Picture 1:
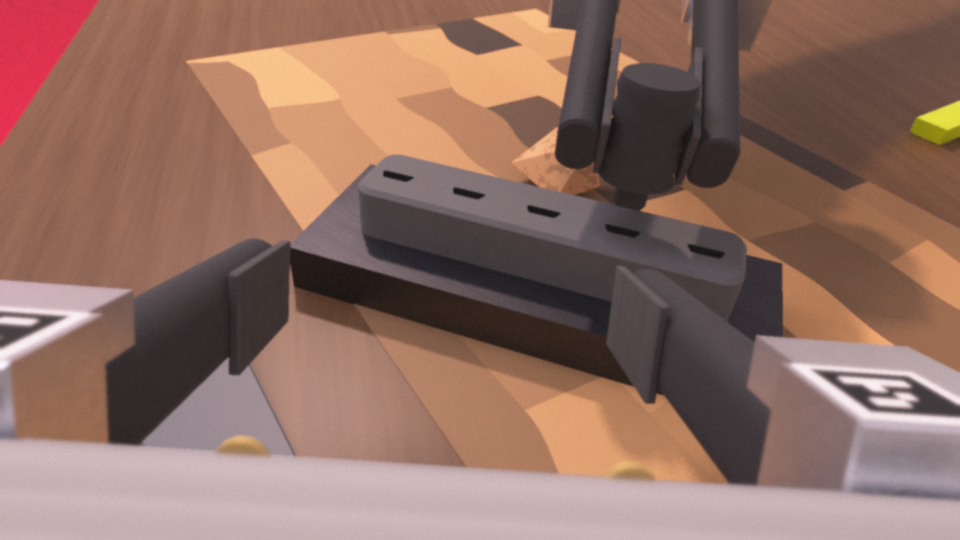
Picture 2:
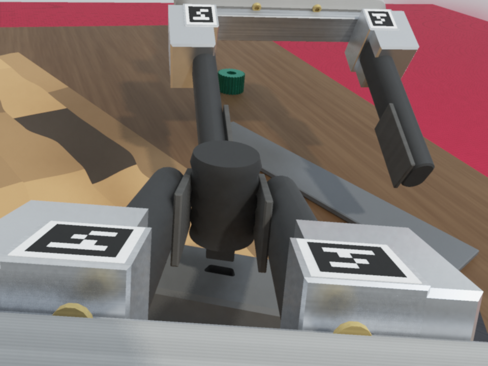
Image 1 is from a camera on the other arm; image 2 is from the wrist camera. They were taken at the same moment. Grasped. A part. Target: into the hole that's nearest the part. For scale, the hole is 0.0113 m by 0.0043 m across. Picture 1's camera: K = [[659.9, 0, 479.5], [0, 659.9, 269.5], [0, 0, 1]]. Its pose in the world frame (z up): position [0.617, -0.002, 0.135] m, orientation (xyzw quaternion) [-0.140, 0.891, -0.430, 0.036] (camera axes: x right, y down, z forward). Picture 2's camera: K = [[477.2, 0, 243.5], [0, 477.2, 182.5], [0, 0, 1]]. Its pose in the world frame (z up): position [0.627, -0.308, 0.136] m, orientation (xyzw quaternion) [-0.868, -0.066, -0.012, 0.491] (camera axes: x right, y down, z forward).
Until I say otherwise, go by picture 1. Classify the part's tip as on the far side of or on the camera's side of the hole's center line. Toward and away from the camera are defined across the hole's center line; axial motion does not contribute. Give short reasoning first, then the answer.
Picture 1: tip at (628, 205), hole at (621, 231)
Picture 2: tip at (220, 257), hole at (220, 270)
Let g be the gap along the axis, d the offset away from picture 1's camera, and s the offset to the right in picture 1
s ≈ 0.1 mm
In picture 1 it looks 7.9 mm out along the axis: 0.83 g + 0.56 d = 7.9
In picture 2 it looks 4.4 mm out along the axis: 0.75 g - 0.66 d + 0.07 s = 4.4
Solving: g = 7.9 mm, d = 2.4 mm
=> Far side
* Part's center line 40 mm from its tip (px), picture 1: (659, 81)
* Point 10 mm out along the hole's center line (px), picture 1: (628, 204)
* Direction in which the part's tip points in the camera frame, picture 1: [-0.07, 0.77, 0.63]
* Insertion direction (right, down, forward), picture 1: [-0.06, 0.78, 0.63]
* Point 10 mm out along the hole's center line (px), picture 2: (222, 248)
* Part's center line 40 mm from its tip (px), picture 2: (226, 157)
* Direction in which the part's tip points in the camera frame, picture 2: [-0.07, 0.85, 0.52]
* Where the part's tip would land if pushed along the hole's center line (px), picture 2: (219, 274)
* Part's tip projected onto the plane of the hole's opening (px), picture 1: (623, 227)
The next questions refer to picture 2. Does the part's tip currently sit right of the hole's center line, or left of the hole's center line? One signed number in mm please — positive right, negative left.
-0.3
